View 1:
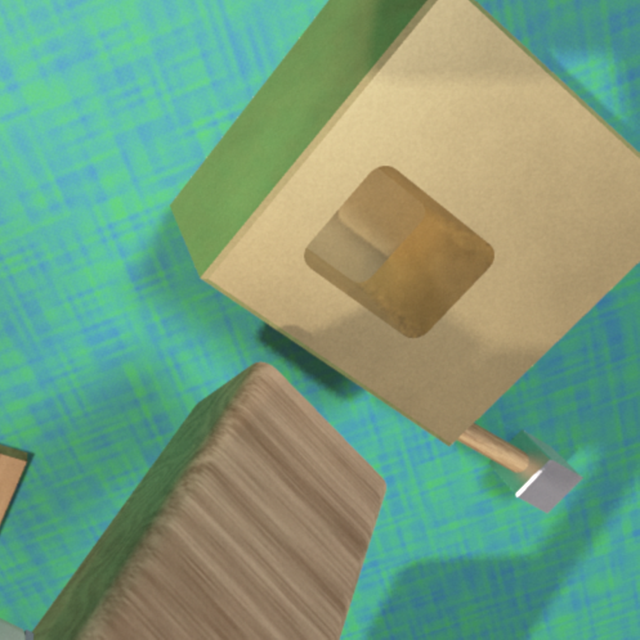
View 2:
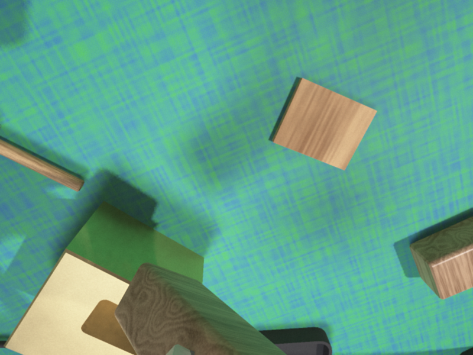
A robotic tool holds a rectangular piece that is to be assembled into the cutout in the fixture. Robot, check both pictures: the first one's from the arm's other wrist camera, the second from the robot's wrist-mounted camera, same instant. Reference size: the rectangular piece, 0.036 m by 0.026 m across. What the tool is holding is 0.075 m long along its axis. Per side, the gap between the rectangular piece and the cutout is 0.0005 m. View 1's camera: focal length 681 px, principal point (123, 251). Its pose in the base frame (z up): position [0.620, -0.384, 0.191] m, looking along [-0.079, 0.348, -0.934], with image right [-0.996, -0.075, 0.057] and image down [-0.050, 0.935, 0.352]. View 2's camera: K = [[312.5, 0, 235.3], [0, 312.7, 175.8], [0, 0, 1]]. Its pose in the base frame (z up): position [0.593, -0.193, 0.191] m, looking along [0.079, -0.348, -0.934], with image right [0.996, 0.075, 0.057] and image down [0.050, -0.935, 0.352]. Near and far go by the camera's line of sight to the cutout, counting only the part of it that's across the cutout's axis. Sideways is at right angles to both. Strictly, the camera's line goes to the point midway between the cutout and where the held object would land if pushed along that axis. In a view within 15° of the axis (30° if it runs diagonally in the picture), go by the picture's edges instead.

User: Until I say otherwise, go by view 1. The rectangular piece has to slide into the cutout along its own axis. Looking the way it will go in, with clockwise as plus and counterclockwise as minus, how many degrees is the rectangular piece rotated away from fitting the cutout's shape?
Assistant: +2°

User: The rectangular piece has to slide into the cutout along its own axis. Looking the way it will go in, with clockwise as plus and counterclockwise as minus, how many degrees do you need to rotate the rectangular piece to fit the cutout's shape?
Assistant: -2°

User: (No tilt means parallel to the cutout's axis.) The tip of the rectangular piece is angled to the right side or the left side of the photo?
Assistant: It is angled to the right side.

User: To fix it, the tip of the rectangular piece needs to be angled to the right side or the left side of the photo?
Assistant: It needs to be angled to the left side.

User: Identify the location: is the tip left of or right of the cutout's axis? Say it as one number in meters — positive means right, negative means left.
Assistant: -0.0428

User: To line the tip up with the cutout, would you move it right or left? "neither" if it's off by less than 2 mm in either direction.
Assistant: right

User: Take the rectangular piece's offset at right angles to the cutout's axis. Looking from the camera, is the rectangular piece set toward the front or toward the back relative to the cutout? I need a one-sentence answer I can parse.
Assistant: It is set toward the back.

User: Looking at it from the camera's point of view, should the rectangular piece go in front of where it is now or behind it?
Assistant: front
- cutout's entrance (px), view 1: (400, 256)
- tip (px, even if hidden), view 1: (286, 443)
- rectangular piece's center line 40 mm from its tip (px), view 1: (208, 595)
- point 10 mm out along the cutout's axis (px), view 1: (421, 273)
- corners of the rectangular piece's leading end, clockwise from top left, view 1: (197, 408), (266, 360), (386, 483), (304, 519)
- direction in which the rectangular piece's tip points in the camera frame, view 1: [0.51, -0.42, 0.75]
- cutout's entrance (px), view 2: (121, 328)
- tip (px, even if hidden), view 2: (159, 296)
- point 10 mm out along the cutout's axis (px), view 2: (115, 344)
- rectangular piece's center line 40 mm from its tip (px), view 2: (204, 347)
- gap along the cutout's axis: 0.0168 m
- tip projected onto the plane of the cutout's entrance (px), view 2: (165, 273)
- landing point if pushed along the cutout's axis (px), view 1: (266, 399)
